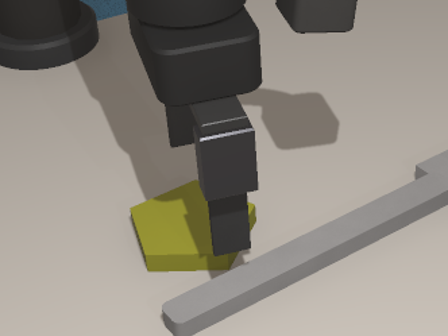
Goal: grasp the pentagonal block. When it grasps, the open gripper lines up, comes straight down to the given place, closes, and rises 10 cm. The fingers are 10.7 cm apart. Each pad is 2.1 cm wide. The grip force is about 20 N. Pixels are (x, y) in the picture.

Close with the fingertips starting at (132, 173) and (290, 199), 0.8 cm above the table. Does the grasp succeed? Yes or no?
No
